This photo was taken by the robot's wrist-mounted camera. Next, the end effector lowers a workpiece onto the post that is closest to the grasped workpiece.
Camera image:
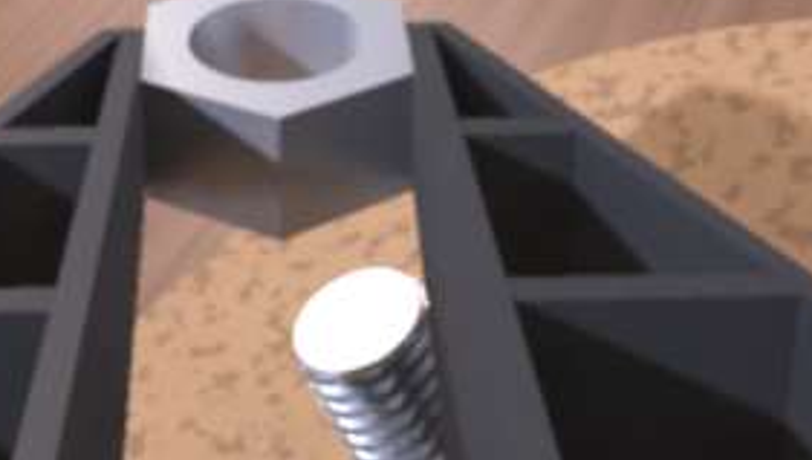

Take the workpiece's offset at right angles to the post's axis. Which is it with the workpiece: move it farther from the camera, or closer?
Move it farther from the camera, 2.9 mm.

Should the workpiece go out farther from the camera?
Yes

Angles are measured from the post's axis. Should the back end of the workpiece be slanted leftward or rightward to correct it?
It should be slanted leftward.

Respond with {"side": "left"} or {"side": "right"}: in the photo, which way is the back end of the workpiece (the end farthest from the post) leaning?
{"side": "right"}
